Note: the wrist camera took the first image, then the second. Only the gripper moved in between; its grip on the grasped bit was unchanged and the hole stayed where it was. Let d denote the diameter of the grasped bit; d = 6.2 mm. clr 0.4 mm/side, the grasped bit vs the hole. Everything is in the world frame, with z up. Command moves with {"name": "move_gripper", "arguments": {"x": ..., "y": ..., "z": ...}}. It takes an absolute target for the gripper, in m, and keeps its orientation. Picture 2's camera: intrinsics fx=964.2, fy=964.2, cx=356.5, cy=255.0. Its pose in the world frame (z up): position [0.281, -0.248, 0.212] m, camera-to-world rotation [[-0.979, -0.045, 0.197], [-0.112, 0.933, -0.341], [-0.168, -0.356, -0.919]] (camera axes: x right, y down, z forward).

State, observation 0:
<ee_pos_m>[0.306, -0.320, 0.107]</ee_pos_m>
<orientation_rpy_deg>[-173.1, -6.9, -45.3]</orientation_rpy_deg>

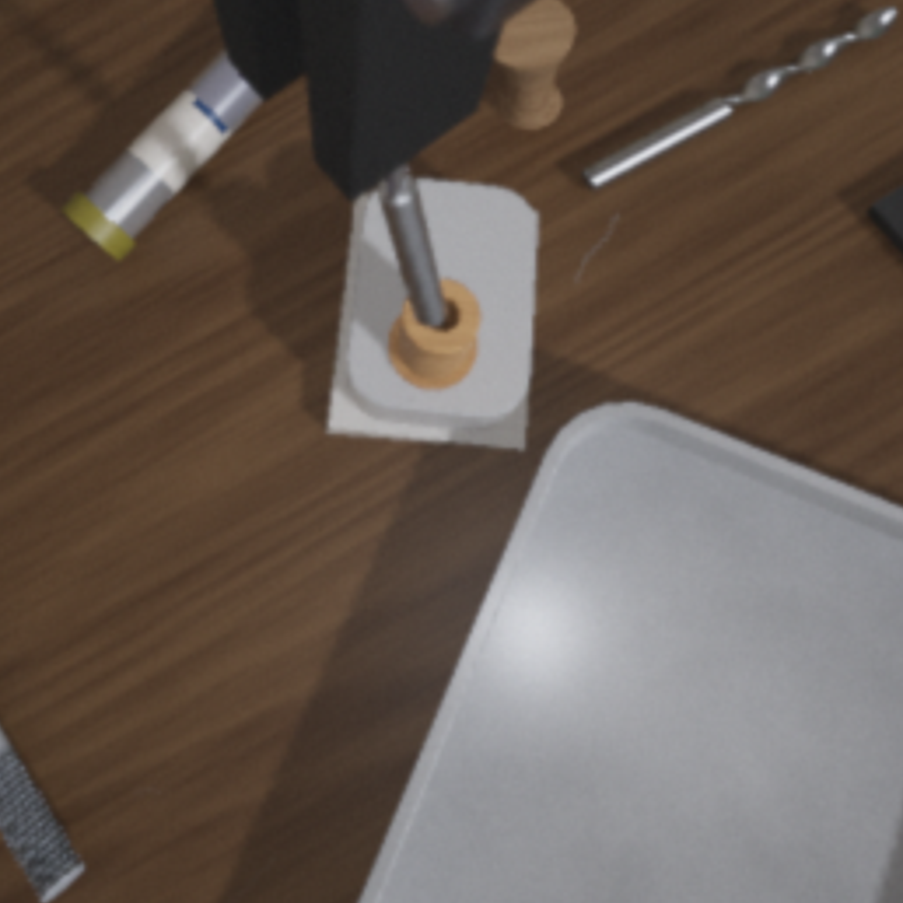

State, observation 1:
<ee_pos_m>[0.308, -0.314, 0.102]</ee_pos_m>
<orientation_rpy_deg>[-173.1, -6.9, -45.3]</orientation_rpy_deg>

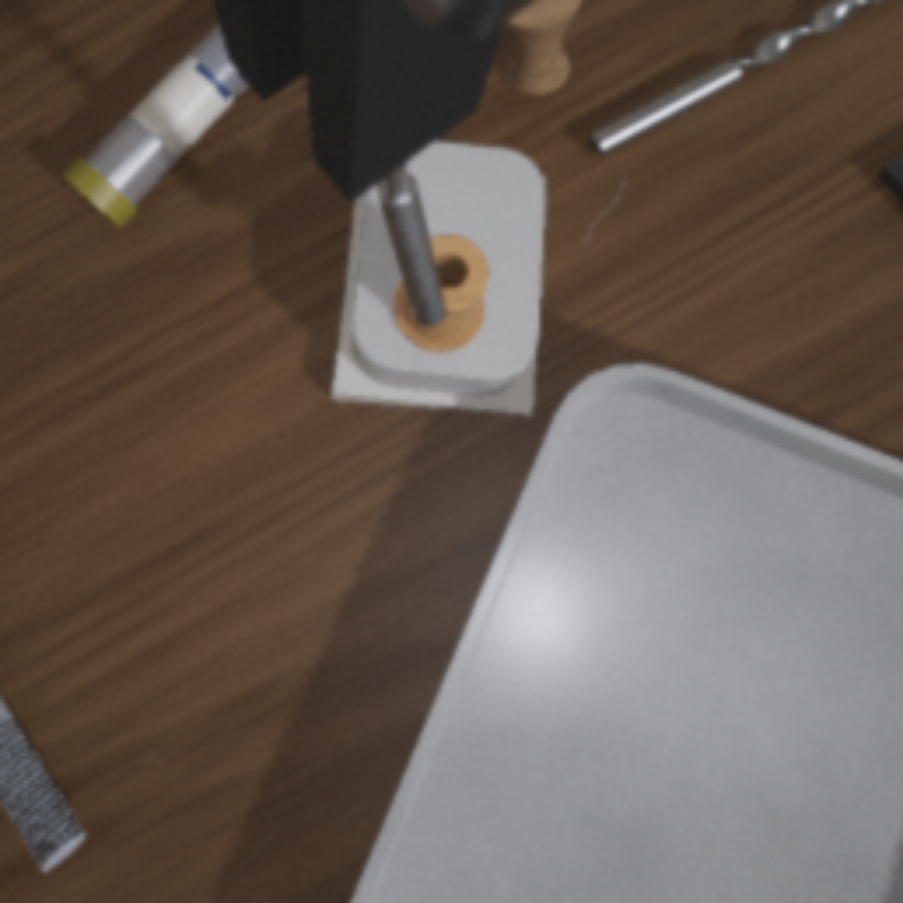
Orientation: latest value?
[-173.1, -6.9, -45.3]
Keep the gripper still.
{"name": "move_gripper", "arguments": {"x": 0.308, "y": -0.314, "z": 0.102}}
